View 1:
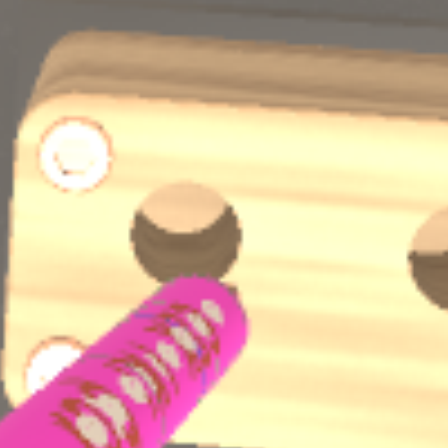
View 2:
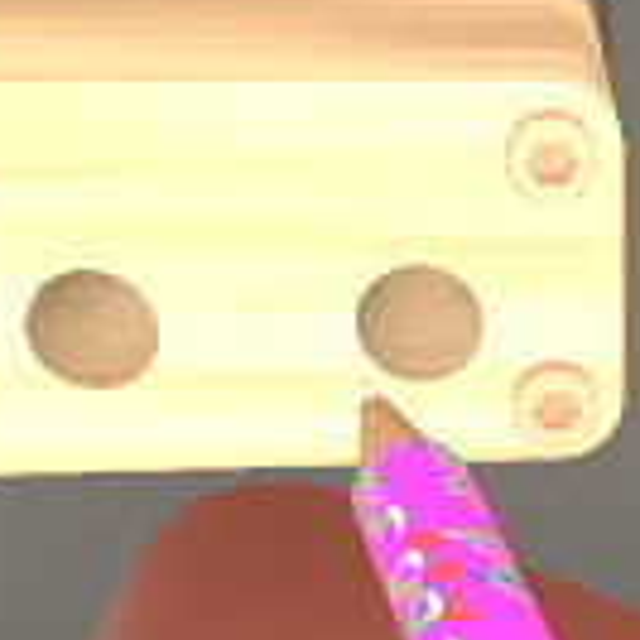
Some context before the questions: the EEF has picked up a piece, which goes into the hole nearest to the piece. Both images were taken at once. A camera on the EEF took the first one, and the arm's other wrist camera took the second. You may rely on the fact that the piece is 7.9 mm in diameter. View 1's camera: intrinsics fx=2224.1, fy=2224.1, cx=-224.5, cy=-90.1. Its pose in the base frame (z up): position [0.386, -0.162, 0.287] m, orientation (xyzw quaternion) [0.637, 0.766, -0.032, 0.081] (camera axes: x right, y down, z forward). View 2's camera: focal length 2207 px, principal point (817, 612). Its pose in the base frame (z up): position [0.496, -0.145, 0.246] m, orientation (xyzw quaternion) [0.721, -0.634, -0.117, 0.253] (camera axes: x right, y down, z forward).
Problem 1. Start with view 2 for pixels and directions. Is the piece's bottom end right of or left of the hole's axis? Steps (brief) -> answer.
Leading end at (364, 385), hole at (419, 324)
Gap along the axis ≈ 14.0 mm
Pushed straight in, it lands at (368, 308)
Its miss has a component of 51.6 px left
Scale that way ≈ 13.12 px/mm
Offset = 51.6 / 13.12 = 3.9 mm
So: left

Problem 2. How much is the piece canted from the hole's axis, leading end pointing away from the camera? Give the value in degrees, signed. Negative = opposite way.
-1

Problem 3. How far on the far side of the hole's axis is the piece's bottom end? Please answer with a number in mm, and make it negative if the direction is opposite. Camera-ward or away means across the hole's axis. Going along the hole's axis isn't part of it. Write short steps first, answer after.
Leading end at (364, 385), hole at (419, 324)
Gap along the axis ≈ 14.0 mm
Pushed straight in, it lands at (368, 308)
Its miss has a component of 12.9 px toward the camera
Scale that way ≈ 11.91 px/mm
Offset = 12.9 / 11.91 = 1.1 mm
So: -1.1

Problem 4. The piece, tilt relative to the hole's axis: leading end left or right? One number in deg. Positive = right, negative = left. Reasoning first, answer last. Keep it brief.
Leading end at (364, 385)
30 mm back along its center line: (459, 598)
If it were straight, that would be at (353, 597)
The difference has a component of 105.9 px right
At about 16.68 px/mm, that's 105.9 / 16.68 = 6.3 mm
Its tail end leans asin(6.3 / 30) = 12° that way, so its leading end points left
So: -12
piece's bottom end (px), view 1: (233, 289)
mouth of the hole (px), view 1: (185, 235)
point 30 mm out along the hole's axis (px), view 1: (192, 312)
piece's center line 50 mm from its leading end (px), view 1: (95, 425)
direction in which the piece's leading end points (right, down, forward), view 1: [0.37, -0.02, 0.93]
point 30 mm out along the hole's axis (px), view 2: (419, 505)
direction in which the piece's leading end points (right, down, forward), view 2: [-0.35, -0.52, 0.78]
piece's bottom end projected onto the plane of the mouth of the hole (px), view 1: (227, 254)

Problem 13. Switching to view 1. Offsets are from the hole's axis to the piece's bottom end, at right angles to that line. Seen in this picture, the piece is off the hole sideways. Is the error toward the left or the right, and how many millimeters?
Toward the right, 3.8 mm
